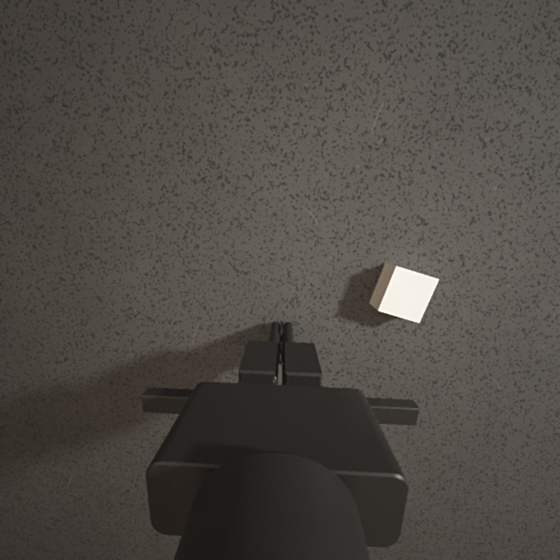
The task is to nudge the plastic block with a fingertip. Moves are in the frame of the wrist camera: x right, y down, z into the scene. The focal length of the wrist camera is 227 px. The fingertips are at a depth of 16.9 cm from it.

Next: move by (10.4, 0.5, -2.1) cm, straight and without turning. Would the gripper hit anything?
No.

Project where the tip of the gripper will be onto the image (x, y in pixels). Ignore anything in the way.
(441, 351)

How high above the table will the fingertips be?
2.4 cm
